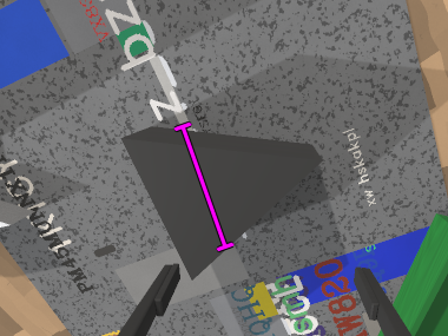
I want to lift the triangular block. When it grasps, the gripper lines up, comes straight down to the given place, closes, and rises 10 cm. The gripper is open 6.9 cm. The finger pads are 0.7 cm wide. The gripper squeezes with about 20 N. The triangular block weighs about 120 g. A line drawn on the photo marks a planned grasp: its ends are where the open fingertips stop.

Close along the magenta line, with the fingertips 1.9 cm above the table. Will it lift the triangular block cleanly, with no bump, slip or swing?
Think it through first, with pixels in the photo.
Open fingertips: [182, 126] and [225, 246]
Way in: clear.
The fingers overlap it by 2.3 cm from their tips.
Width at the pads: 6.1 cm
Once gripped, the pads press on it about 25° from head-on.
Weight: about 120 g
Center of mass: [217, 185], 0.8 cm horizontally from the middle of where it's gripped
The pads can hold that.
Answer: Yes
